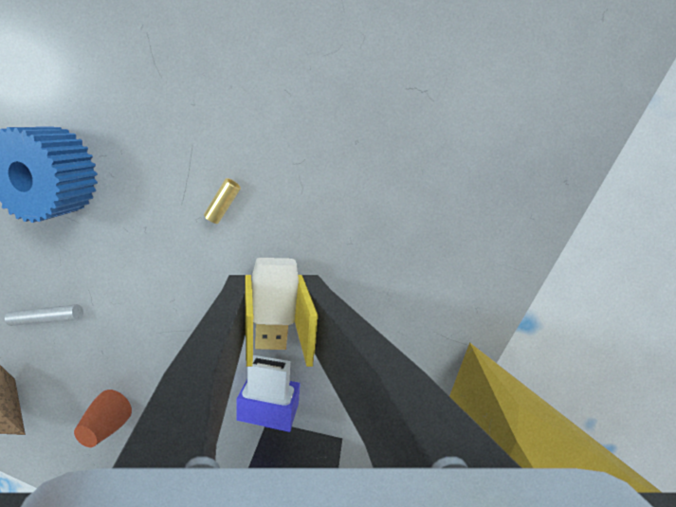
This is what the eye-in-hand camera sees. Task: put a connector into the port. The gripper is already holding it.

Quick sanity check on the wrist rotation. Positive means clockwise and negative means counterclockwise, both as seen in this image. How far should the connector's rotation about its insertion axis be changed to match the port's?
17.5°

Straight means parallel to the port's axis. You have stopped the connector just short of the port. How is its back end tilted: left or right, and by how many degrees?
Right, 1.6°

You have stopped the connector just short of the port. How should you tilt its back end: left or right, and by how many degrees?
Left, 1.6°

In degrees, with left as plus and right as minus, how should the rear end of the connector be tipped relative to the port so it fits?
+1.6°
